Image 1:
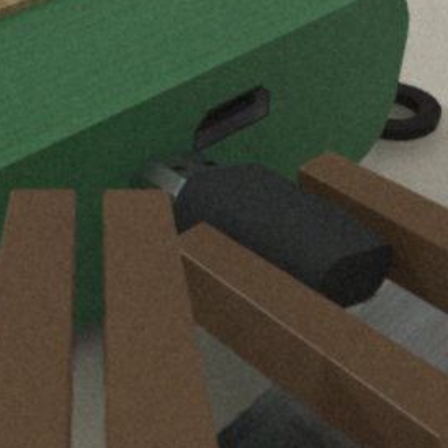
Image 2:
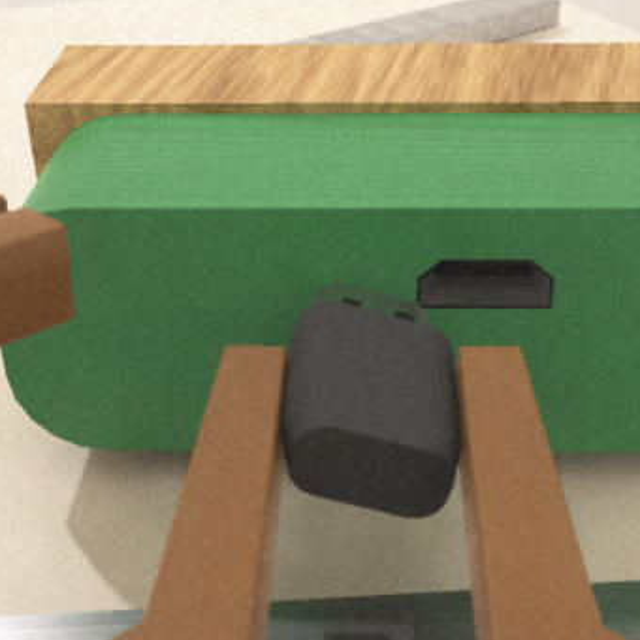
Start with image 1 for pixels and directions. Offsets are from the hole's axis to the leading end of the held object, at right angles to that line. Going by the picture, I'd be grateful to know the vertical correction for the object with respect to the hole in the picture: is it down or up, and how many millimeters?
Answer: Up, 10.7 mm
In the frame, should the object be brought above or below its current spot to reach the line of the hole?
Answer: Above
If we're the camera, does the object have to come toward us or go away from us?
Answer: away from us
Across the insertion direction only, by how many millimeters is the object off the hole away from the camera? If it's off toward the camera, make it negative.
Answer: -8.0 mm
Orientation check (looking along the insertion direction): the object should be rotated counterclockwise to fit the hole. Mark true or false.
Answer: True
